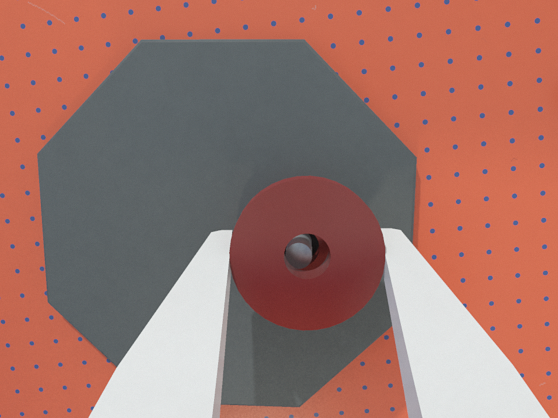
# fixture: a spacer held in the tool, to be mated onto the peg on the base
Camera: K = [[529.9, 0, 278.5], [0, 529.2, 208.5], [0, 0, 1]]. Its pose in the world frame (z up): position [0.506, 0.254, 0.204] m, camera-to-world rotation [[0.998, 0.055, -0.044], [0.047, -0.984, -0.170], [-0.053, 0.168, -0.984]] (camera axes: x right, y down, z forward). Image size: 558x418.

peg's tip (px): [298, 255]
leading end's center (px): [306, 249]
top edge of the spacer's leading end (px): [306, 175]
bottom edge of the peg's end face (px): [298, 268]
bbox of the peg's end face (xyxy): [285, 243, 312, 268]
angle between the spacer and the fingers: 32 deg
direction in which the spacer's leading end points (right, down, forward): [0.01, -0.17, 0.99]
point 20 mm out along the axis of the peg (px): [297, 276]
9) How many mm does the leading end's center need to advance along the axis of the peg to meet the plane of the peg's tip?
Can't tell exactly when looking along the axis: roughly 0 to 15 mm. A look from the side would help.
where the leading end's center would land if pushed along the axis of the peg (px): [306, 245]
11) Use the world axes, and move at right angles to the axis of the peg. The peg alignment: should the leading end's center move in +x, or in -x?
-x
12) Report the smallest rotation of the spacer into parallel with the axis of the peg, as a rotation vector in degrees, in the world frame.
[0, -3, 0]
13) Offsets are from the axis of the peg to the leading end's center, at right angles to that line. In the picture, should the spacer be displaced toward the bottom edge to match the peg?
Yes
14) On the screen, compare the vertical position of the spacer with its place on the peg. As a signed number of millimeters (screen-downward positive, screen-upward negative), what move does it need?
+3.1 mm
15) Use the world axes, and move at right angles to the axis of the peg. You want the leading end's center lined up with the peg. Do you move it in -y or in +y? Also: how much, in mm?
3.2 mm -y
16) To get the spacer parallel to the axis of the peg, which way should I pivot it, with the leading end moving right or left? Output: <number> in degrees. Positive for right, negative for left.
3
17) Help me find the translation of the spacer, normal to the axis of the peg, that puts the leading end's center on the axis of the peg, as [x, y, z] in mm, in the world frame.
[-1.9, -3.2, 0.0]
